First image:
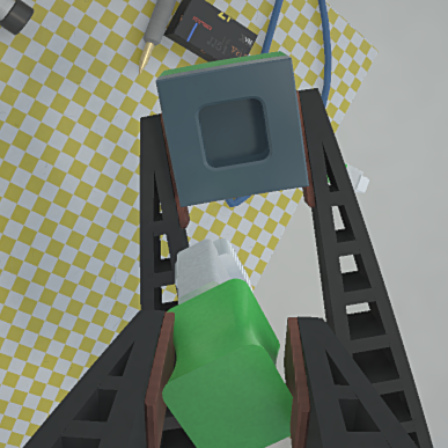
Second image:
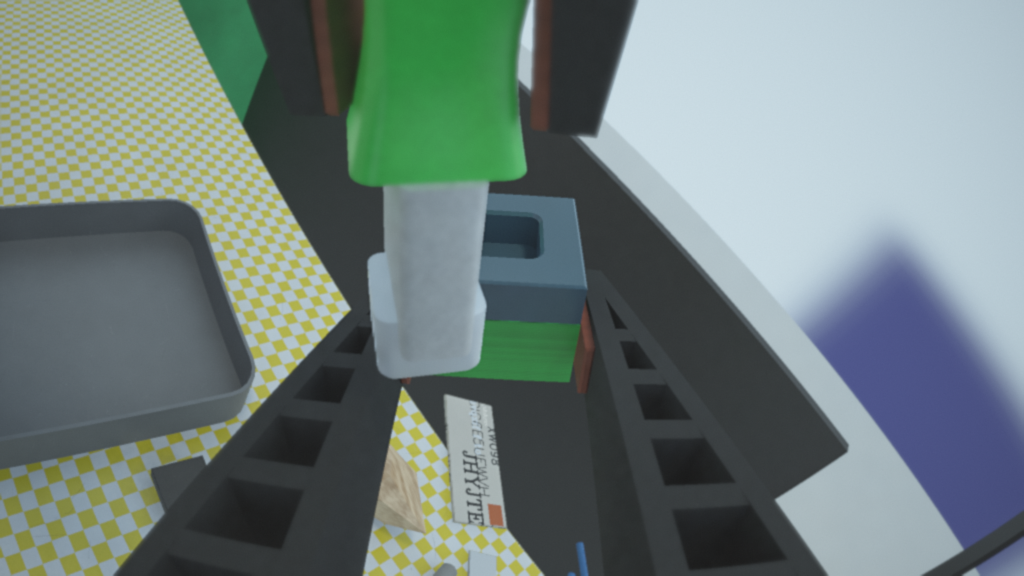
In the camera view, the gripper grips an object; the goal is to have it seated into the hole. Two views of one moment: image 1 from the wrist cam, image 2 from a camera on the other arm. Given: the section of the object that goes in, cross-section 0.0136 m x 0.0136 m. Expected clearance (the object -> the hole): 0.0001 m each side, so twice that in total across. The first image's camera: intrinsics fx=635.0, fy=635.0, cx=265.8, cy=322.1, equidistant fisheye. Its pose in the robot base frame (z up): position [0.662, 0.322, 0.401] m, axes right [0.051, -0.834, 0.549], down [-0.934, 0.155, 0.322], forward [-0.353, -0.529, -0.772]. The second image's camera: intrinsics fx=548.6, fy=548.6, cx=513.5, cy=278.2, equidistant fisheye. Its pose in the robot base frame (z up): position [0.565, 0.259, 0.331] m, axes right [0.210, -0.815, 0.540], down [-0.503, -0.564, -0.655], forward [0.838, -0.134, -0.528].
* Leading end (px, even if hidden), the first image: (212, 272)
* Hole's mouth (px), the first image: (234, 133)
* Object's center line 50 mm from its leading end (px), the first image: (232, 394)
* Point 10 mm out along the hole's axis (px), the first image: (235, 143)
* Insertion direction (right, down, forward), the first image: [-0.08, -0.47, 0.88]
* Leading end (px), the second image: (423, 339)
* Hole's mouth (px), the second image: (502, 232)
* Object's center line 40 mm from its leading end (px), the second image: (435, 47)
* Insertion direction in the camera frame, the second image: [-0.06, 0.78, 0.63]
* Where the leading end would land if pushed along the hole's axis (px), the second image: (424, 349)
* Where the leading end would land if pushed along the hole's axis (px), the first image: (212, 268)
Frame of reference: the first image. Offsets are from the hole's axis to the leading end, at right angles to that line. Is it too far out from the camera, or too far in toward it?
Too far out from the camera, 31 mm.
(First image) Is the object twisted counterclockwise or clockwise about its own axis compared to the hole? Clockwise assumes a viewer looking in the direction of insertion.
Counterclockwise
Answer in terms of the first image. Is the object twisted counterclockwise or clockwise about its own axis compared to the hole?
Counterclockwise
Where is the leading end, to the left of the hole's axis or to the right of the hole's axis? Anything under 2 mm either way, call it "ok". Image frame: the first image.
Left
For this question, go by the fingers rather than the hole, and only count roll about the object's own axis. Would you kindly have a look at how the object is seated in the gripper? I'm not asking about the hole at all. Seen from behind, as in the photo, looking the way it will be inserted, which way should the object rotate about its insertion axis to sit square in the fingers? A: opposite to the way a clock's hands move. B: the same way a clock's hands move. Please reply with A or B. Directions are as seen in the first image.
B
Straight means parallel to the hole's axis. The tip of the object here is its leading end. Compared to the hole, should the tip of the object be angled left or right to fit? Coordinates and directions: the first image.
Right.
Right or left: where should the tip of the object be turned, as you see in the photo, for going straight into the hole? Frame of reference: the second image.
right
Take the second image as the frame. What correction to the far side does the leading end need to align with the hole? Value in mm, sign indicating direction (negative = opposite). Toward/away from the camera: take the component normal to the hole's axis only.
29
